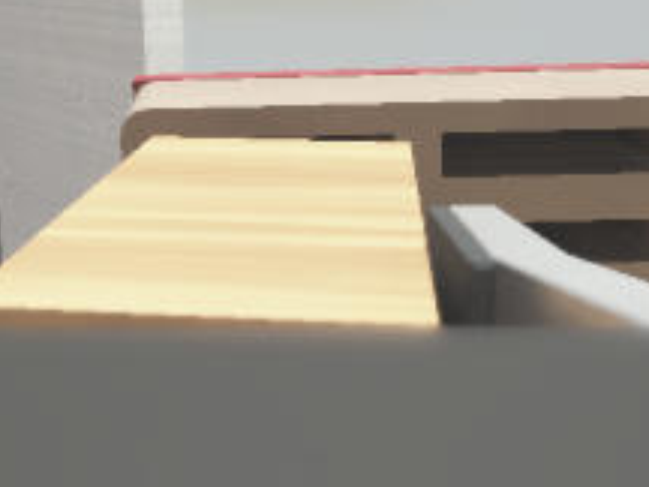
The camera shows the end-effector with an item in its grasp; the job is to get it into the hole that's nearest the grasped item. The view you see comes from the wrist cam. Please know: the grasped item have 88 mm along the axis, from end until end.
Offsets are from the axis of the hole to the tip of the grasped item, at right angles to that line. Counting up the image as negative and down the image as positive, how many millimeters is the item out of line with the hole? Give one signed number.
-2 mm

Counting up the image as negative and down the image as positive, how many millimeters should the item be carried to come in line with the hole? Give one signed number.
+2 mm

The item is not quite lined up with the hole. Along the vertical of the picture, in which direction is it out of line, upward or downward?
Upward

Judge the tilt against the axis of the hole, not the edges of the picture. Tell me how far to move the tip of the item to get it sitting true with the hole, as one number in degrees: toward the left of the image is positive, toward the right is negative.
8°
